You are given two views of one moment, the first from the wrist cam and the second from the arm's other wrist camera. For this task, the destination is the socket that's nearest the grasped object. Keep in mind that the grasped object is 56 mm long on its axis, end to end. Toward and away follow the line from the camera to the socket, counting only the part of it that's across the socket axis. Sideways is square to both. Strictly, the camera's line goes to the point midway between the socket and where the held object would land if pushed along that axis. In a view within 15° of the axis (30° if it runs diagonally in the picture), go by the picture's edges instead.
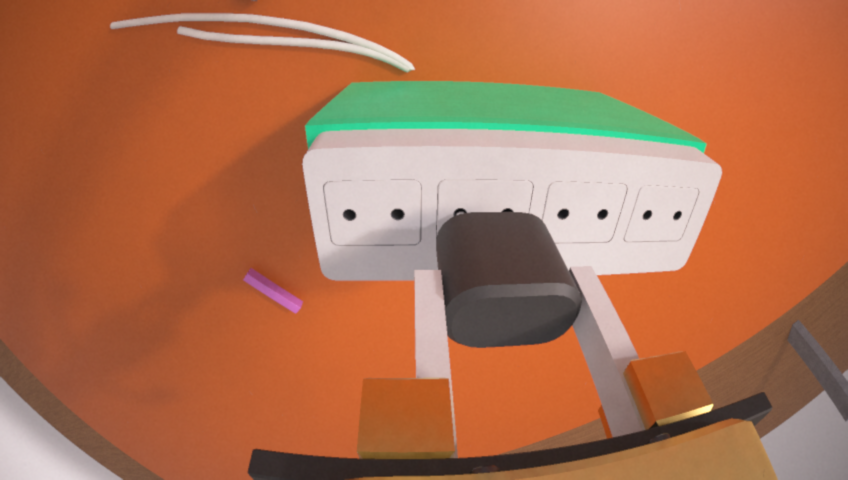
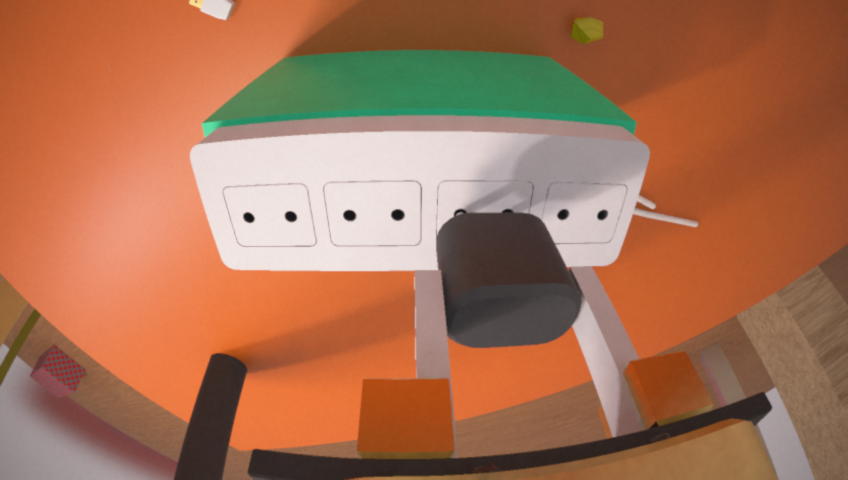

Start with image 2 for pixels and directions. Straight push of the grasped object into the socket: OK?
Yes. It's lined up and straight, so slide it straight in.
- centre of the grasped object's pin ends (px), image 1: (484, 216)
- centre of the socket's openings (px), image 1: (484, 213)
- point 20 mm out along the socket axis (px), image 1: (493, 243)
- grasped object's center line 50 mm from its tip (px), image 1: (511, 308)
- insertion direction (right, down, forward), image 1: [-0.01, -0.57, 0.82]
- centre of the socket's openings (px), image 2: (484, 214)
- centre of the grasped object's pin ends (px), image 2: (484, 216)
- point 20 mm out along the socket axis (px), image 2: (493, 244)
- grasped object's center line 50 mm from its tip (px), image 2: (511, 308)
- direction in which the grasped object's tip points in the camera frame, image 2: [-0.01, -0.57, 0.82]
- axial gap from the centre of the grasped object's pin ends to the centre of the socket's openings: 2 mm
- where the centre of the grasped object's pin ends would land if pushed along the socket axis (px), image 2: (484, 214)
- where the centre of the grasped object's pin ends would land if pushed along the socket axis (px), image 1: (484, 214)
